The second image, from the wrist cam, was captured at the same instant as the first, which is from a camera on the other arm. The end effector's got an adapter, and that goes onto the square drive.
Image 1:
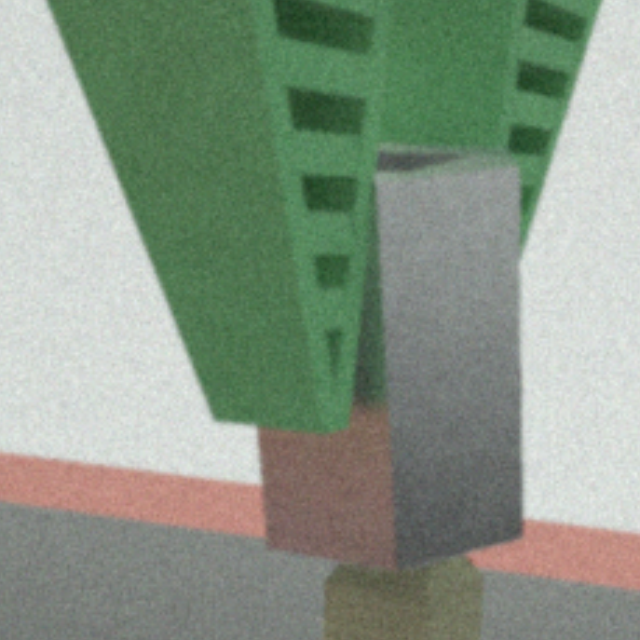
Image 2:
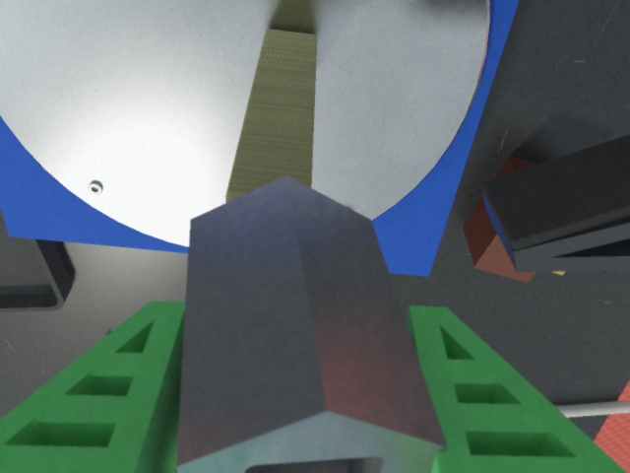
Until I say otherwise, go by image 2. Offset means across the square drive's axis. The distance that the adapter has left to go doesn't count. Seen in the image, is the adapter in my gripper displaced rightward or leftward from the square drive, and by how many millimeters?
Rightward, 2.4 mm
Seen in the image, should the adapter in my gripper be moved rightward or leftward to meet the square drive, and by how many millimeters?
Leftward, 2.4 mm
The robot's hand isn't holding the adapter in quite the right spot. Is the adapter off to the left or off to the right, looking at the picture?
It's off to the right.
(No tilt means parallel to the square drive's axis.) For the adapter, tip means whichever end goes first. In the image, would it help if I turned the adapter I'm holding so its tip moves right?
Yes
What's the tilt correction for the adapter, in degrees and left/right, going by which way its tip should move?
9° right
